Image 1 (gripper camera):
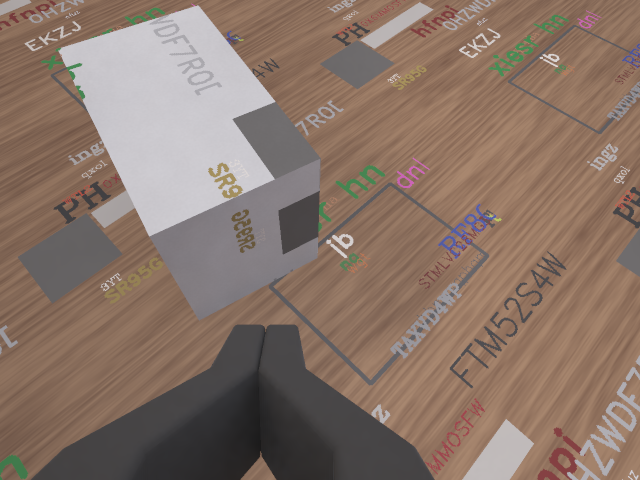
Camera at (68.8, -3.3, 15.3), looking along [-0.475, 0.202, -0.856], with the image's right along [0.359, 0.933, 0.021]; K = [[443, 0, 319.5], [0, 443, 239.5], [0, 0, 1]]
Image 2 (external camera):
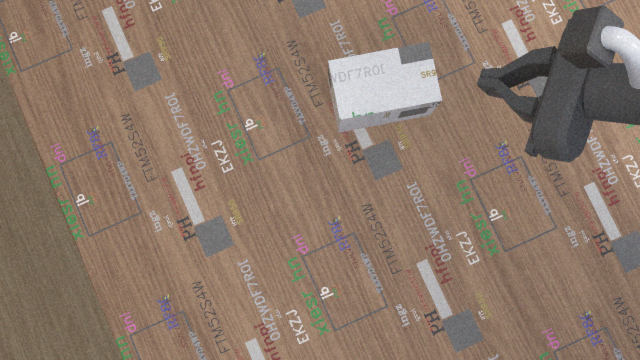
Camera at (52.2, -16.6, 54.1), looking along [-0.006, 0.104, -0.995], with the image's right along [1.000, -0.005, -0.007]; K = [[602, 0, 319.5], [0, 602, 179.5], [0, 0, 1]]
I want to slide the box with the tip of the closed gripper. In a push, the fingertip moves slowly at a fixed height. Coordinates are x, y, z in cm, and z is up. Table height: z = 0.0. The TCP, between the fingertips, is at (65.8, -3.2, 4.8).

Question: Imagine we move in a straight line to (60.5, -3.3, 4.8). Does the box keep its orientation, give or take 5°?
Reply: Yes.

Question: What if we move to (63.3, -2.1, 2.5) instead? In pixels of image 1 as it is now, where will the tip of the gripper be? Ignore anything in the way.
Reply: (281, 298)

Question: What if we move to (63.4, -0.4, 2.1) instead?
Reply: (333, 289)
